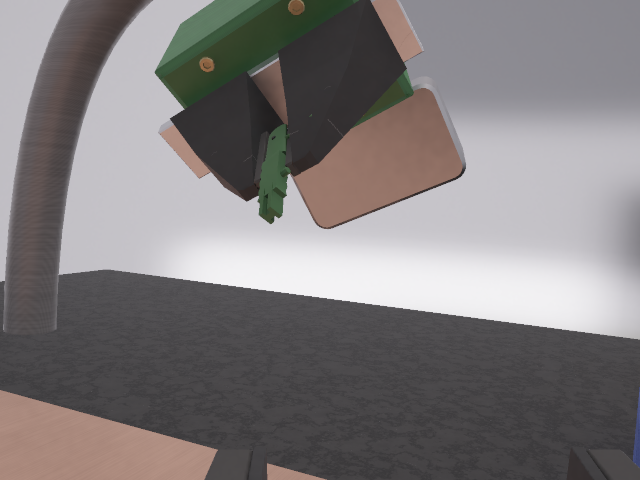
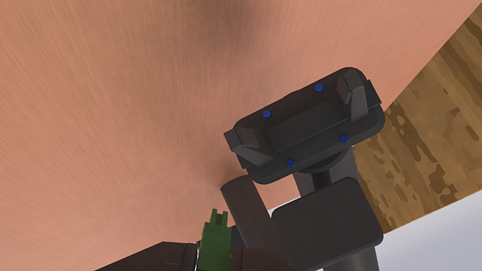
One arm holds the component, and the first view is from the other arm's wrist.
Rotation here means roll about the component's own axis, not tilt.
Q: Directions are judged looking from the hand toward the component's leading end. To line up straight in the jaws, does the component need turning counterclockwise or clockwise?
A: Counterclockwise
